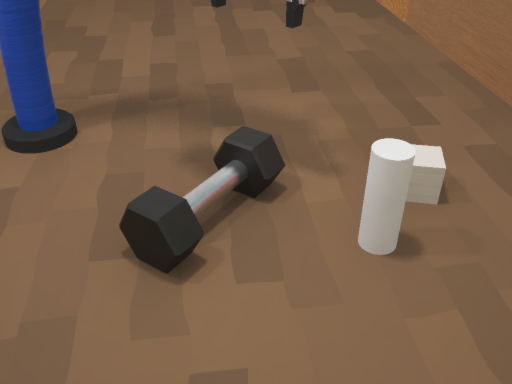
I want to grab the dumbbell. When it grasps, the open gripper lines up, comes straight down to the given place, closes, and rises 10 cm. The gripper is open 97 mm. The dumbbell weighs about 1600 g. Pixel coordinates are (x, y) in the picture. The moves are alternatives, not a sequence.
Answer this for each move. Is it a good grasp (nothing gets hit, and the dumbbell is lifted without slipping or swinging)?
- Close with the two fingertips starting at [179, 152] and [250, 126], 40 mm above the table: No.
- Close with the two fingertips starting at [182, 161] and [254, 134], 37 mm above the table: No.
